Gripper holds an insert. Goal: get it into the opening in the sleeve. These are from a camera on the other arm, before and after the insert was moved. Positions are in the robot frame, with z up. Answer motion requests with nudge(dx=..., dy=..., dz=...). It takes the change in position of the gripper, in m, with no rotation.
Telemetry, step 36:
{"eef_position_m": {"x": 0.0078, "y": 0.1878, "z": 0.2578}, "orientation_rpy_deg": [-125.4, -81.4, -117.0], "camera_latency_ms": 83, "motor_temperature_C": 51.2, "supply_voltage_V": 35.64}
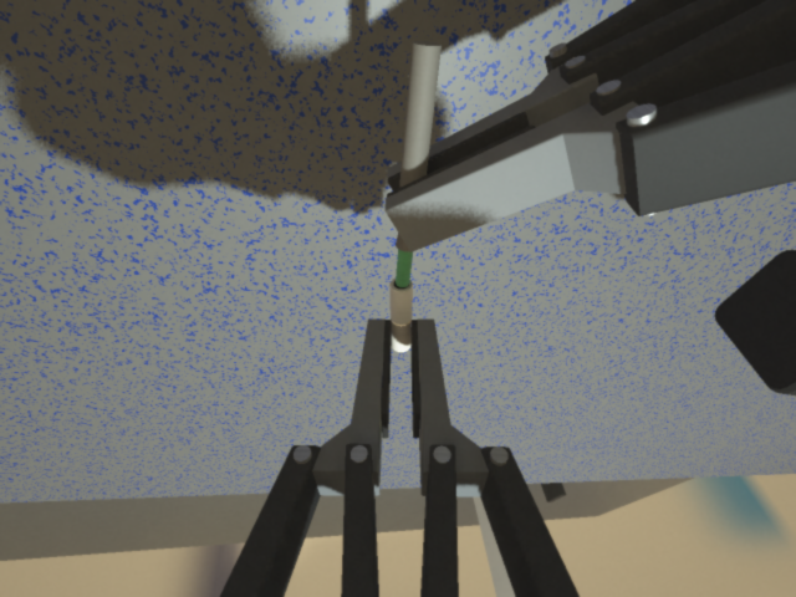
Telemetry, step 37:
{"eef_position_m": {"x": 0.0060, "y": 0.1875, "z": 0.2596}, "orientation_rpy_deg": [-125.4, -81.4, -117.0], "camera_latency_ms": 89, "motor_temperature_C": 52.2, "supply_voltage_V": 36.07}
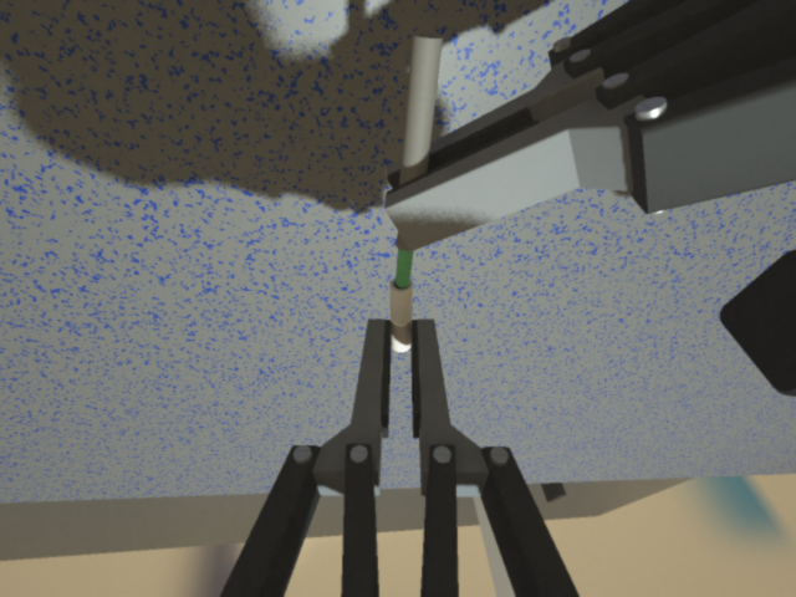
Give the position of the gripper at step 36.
{"x": 0.0078, "y": 0.1878, "z": 0.2578}
